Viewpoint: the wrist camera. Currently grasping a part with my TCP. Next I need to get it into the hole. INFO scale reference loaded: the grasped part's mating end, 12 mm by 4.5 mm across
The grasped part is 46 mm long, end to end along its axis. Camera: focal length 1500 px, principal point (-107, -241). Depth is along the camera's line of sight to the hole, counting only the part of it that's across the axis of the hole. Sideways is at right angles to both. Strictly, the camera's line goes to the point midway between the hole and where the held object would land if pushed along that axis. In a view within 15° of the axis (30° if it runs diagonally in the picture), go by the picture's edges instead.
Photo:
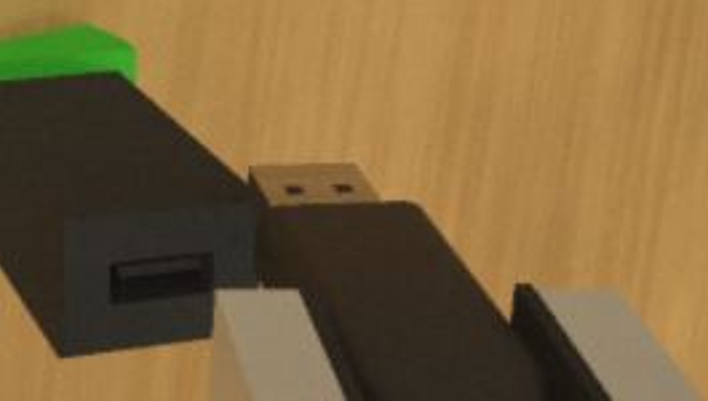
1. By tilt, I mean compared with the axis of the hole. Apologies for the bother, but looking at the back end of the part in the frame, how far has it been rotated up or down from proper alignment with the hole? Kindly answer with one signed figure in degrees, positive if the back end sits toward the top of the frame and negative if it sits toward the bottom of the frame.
-11.3°
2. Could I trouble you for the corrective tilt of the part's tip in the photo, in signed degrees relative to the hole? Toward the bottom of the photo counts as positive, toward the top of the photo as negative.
+11.3°
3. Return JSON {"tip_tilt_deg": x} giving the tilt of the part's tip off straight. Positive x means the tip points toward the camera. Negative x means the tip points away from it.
{"tip_tilt_deg": -1.9}
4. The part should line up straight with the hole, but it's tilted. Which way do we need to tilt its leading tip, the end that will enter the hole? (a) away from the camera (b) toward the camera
b
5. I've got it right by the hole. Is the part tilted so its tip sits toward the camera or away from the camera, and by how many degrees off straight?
Tip away from the camera, 1.9°
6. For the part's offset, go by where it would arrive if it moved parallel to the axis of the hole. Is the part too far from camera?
Yes
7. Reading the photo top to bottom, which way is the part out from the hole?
Toward the top
